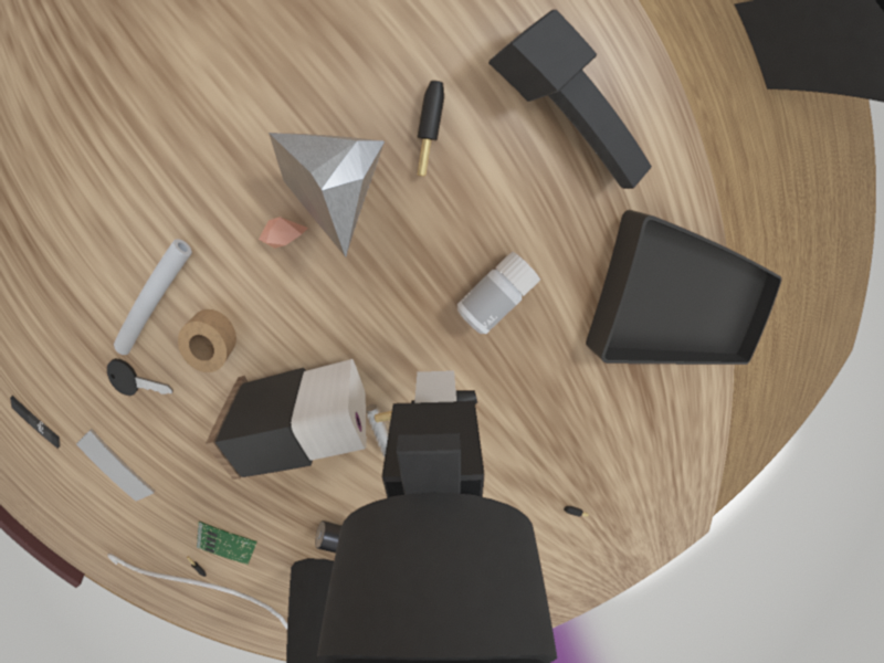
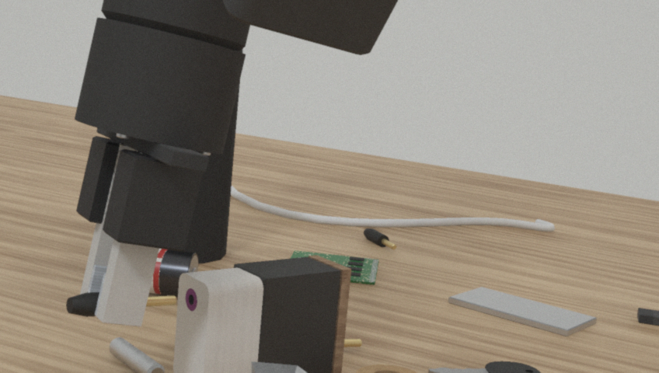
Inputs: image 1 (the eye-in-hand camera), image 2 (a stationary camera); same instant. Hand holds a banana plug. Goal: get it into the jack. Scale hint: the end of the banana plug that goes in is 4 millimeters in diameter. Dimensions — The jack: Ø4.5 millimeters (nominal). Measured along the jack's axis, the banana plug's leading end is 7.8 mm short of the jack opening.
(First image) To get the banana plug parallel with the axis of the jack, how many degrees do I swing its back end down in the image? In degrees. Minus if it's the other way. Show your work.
Tip at [374, 418]
30 mm back along its center line: [439, 404]
If it were straight, that would be at [439, 402]
The difference has a component of 2.8 px down in the image
At about 2.23 px/mm, that's 2.8 / 2.23 = 1.3 mm
Its back end leans asin(1.3 / 30) = 2° that way, so its tip points up in the image
So: -2

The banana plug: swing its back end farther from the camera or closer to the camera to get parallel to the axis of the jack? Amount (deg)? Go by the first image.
Farther, 3°

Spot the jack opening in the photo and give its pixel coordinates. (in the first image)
[358, 421]

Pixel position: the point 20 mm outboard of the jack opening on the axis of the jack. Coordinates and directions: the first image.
[400, 411]

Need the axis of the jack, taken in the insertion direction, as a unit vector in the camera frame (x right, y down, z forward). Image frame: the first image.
[-0.97, 0.25, -0.06]

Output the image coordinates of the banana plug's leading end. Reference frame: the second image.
[175, 300]

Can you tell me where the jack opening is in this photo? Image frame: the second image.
[191, 299]

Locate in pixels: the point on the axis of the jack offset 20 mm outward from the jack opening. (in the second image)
[148, 304]

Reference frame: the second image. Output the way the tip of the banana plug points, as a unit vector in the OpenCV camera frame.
[0.78, 0.03, 0.62]

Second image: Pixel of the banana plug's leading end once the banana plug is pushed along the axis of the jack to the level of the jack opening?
[191, 298]

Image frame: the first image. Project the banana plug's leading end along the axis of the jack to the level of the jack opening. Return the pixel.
[358, 422]

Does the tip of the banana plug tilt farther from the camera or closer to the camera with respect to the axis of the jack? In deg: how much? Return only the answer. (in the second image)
Farther, 1°

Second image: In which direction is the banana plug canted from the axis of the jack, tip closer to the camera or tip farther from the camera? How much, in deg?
Farther, 1°
